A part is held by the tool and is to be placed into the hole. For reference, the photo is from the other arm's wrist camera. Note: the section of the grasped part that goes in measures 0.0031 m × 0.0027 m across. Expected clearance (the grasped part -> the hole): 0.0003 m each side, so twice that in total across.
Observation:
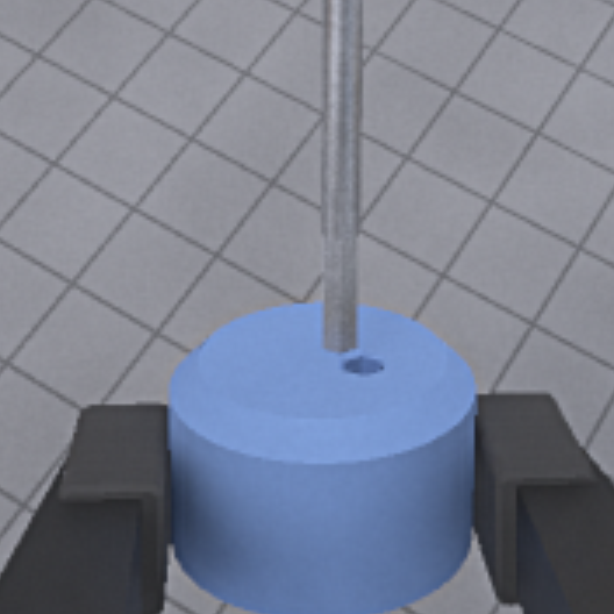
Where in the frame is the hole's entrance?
[363, 362]
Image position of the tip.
[339, 345]
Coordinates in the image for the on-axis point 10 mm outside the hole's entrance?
[364, 250]
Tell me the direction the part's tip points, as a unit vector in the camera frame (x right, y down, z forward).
[-0.02, 0.97, 0.25]
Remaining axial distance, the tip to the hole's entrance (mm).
3.0 mm
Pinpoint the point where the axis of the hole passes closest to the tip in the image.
[363, 328]
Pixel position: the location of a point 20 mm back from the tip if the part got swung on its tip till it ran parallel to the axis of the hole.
[340, 110]
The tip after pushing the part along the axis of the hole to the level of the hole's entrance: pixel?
[339, 380]
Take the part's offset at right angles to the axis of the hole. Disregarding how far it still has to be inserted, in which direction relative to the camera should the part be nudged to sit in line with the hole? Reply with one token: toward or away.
away
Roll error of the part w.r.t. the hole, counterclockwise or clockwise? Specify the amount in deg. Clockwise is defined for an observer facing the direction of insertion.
Unclear from this view: somewhere between 29° clockwise and 13° counterclockwise. I'd look again from closer, or from another side.
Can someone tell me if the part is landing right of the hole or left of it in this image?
It's landing left of it.
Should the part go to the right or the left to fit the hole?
It should go to the right.
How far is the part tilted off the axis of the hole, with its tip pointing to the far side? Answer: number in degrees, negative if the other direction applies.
2
